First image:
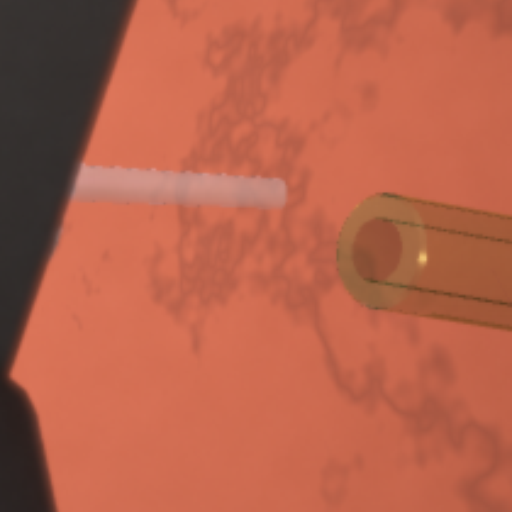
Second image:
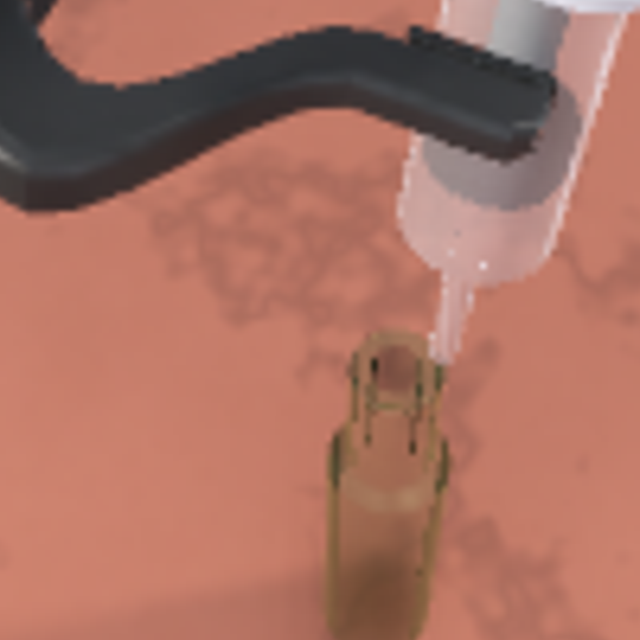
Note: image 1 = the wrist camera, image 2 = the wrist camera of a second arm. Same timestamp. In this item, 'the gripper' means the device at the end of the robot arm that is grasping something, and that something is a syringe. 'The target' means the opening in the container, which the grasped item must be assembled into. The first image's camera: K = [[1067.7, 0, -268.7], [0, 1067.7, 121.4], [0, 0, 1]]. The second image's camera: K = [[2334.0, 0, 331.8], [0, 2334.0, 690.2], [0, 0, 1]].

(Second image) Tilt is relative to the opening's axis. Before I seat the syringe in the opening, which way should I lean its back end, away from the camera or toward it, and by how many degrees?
Toward the camera, by 10 degrees.
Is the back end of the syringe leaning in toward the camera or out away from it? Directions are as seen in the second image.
away
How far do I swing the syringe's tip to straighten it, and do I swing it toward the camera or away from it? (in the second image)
10°, away from the camera
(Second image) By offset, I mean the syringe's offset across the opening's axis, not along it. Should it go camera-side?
No.
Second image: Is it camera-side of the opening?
Yes.
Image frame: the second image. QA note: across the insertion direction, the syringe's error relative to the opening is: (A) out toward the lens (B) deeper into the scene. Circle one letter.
A
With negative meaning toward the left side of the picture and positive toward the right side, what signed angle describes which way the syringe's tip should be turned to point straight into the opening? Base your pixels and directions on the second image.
+5°
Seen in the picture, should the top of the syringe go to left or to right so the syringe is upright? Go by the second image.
left
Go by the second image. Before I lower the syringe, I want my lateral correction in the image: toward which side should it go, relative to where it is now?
The left.
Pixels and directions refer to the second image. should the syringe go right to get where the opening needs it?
no
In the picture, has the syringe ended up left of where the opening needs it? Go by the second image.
No
